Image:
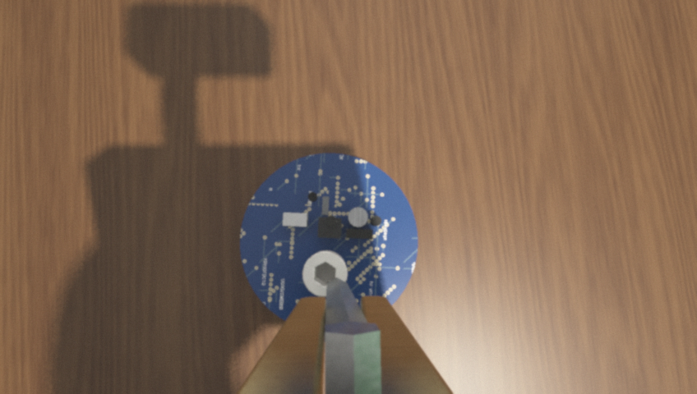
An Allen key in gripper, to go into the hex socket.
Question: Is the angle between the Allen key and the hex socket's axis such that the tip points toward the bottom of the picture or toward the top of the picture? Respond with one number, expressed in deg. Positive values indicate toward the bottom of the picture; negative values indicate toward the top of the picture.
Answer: 1

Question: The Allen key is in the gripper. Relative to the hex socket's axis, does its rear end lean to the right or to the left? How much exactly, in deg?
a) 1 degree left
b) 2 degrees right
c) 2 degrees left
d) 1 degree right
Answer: b

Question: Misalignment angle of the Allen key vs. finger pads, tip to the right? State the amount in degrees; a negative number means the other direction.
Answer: -2

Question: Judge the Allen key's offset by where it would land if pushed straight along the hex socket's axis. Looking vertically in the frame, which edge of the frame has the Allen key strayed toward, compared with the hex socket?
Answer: The bottom edge

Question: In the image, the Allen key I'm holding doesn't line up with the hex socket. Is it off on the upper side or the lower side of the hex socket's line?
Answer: lower

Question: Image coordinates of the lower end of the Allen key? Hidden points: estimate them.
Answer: (336, 289)

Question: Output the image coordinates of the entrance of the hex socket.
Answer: (324, 274)

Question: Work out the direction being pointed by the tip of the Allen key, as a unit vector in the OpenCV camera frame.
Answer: [-0.06, 0.13, 0.99]

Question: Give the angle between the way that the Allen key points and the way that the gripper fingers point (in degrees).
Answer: 40

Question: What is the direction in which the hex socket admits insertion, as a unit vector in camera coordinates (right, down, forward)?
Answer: [-0.02, 0.11, 0.99]

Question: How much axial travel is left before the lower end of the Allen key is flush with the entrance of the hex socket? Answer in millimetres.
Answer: Hard to tell when looking along the axis: about 0 to 11 mm. A look from the side would help.

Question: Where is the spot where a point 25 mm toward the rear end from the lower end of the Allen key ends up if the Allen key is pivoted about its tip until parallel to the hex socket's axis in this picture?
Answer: (335, 301)

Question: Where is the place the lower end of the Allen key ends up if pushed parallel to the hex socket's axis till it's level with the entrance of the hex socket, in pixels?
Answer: (337, 287)

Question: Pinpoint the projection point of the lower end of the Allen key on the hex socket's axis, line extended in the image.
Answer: (324, 275)
